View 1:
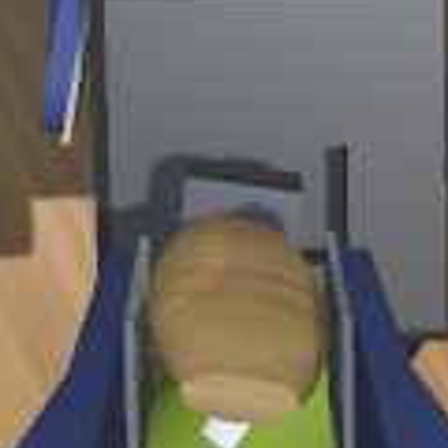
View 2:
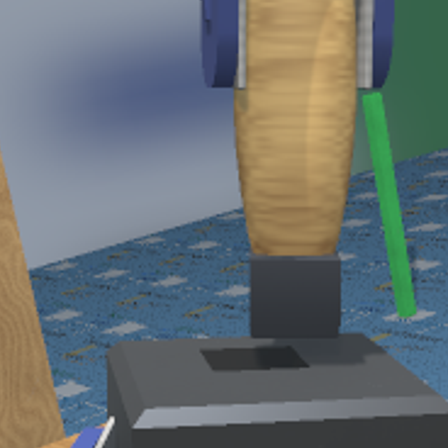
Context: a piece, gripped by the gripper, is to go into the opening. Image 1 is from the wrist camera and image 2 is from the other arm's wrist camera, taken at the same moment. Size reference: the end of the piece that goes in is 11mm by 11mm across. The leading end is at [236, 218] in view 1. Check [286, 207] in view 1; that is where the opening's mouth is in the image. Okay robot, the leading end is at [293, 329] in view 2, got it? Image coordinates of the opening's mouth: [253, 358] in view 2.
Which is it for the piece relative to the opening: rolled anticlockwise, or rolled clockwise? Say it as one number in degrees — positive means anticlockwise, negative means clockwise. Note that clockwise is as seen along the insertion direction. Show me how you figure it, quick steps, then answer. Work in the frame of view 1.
Across its leading end, its midline runs from [183, 210] to [288, 225]
Matched to the opening, that would run from [182, 219] to [289, 217]
So it's rolled about 10° clockwise
Answer: -10
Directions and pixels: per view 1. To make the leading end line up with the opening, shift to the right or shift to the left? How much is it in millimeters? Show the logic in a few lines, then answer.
Leading end at [236, 218], opening at [286, 207]
Gap along the axis ≈ 3.6 mm
Pushed straight in, it lands at [235, 209]
Its miss has a component of 51.1 px to the left
Scale that way ≈ 10.06 px/mm
Offset = 51.1 / 10.06 = 5.1 mm
Answer: 5.1 mm right
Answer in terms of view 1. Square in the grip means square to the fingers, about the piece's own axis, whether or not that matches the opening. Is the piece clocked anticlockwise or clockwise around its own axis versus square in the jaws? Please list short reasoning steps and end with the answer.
Across its leading end, its midline runs from [183, 210] to [288, 225]
Square in the fingers, that would run from [182, 219] to [289, 217]
So it's rolled about 10° clockwise
Answer: Clockwise
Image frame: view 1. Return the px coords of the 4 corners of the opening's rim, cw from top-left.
[224, 148], [347, 146], [348, 265], [227, 267]
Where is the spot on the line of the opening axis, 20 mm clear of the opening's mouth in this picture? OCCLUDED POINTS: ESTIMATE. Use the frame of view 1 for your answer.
[293, 258]
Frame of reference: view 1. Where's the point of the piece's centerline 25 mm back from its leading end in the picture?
[237, 286]
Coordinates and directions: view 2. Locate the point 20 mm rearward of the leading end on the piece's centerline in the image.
[294, 170]
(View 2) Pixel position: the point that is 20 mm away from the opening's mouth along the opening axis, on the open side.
[254, 200]
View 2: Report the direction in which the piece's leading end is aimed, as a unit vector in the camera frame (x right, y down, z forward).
[-0.01, 0.98, 0.18]
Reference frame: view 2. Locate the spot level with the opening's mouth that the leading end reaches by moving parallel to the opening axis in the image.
[292, 356]
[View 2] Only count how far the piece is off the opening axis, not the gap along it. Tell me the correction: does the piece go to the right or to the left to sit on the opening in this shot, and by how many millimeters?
To the left, 5.0 millimeters
